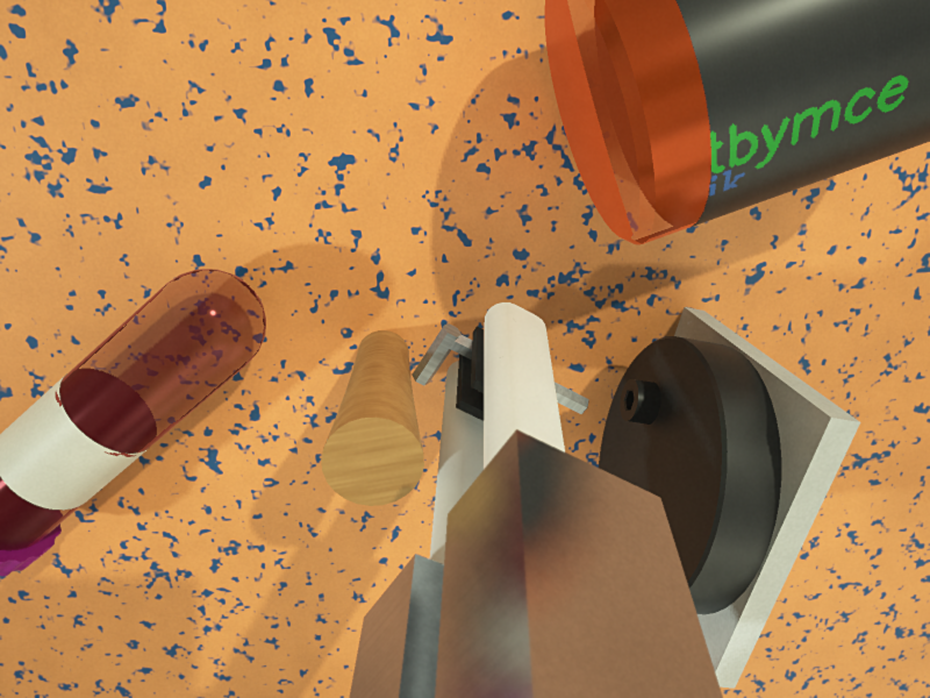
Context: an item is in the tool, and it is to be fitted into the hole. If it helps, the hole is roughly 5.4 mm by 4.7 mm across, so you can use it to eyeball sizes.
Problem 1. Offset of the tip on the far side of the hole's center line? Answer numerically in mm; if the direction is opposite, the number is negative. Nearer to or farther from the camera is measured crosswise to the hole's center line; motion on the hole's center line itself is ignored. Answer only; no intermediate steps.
2.6

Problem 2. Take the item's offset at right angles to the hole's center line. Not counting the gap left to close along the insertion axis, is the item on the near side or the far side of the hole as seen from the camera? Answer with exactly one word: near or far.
far

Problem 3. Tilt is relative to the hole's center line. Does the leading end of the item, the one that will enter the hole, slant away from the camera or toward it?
away

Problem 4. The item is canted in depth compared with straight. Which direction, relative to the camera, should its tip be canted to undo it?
Toward the camera

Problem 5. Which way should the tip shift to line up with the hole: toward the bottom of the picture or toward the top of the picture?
up

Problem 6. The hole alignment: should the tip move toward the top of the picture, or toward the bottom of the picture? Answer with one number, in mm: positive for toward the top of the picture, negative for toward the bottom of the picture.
3.3

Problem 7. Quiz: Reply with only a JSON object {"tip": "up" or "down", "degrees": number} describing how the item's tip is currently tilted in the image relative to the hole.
{"tip": "down", "degrees": 16}

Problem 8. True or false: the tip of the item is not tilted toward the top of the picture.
True

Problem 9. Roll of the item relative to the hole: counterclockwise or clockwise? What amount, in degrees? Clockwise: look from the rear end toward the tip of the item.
Hard to tell from this view: probably between 22 degrees clockwise and 6 degrees counterclockwise. A closer look or another angle would help.

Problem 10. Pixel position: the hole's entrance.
[628, 399]

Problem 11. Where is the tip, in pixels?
[584, 406]

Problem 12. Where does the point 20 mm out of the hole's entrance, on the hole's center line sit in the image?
[552, 387]

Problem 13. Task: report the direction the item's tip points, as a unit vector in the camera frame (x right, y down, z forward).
[0.87, 0.43, 0.25]

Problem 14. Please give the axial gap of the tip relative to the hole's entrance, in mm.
10.4

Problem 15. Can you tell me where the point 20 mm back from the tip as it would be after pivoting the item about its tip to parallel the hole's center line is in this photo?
[507, 394]

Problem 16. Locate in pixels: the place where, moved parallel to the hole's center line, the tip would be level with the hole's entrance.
[622, 412]

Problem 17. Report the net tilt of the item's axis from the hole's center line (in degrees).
18
